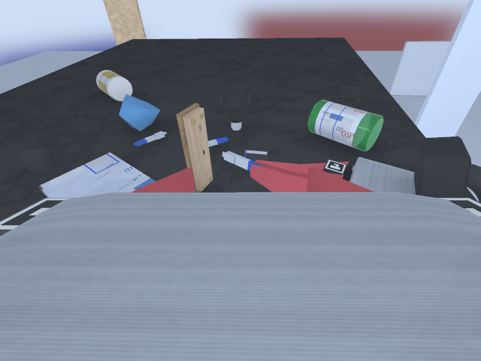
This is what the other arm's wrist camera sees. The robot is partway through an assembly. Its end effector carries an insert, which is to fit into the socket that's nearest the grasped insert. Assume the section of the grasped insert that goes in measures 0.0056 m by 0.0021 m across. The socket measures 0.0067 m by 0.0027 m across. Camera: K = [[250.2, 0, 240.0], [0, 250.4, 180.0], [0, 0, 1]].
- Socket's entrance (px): [203, 152]
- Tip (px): [223, 153]
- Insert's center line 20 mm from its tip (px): [237, 160]
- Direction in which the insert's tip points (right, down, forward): [-0.77, -0.38, 0.51]

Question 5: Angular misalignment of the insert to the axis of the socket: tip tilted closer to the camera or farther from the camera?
Farther

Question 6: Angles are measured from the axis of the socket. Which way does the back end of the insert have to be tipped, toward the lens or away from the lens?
Away from the lens

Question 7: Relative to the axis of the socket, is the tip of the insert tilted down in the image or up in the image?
Up

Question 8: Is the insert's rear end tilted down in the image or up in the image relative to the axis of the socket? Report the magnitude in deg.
6.8 degrees down

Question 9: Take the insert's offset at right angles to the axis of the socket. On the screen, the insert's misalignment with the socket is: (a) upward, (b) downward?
(a) upward

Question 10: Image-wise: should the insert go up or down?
Down

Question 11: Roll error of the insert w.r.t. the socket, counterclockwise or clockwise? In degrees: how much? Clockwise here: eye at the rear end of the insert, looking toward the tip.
Hard to tell from this view: probably between 46.0 degrees clockwise and 35.0 degrees counterclockwise. I'd look again from closer, or from another side.
